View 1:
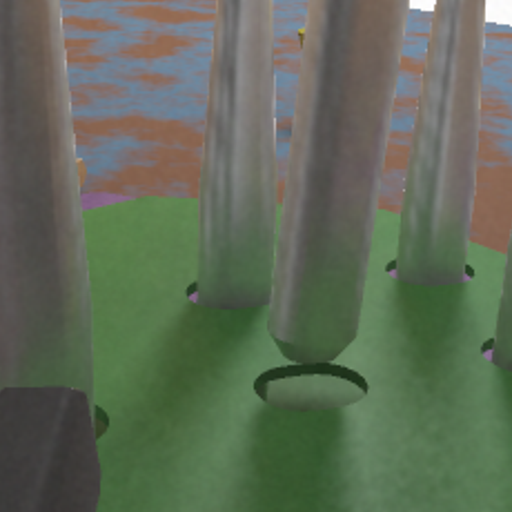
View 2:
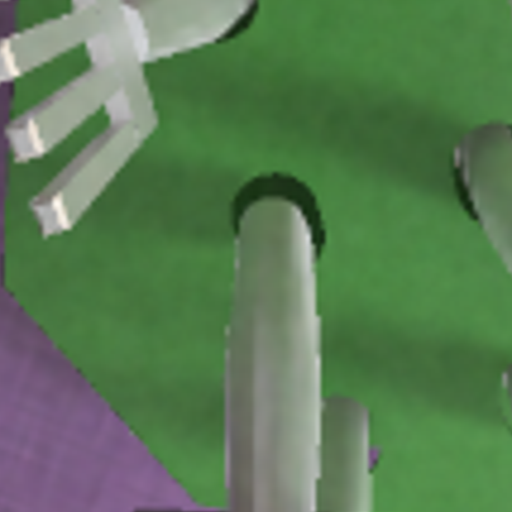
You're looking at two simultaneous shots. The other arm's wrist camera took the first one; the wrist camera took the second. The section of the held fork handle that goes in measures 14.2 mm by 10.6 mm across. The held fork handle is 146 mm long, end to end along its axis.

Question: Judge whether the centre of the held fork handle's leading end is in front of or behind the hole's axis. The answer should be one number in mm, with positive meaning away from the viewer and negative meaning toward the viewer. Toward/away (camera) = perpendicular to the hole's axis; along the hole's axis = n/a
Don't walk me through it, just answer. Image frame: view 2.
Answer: -1
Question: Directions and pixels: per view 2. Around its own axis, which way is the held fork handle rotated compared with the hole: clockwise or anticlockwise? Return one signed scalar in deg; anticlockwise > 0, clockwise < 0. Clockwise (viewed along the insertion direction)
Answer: 1
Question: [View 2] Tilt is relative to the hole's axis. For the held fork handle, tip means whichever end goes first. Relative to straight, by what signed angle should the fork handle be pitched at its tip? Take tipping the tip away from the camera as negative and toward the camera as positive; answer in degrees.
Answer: -4°
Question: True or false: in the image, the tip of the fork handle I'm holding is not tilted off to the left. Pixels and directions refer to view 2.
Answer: False
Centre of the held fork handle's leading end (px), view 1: [308, 354]
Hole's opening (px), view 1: [311, 385]
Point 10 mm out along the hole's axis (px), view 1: [314, 328]
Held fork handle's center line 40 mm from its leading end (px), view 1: [345, 98]
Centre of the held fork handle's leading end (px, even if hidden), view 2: [276, 231]
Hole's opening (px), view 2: [278, 226]
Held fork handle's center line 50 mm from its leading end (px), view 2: [273, 374]
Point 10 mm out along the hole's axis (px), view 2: [274, 243]
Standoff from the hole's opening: 5 mm
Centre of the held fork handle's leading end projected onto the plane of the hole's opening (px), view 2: [278, 222]
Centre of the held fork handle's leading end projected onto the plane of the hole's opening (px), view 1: [306, 385]
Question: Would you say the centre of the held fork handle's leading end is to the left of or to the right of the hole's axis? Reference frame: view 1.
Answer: Left
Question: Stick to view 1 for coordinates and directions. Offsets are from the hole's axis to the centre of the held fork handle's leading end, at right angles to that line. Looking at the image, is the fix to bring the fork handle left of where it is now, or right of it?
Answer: The fix is to bring it right.
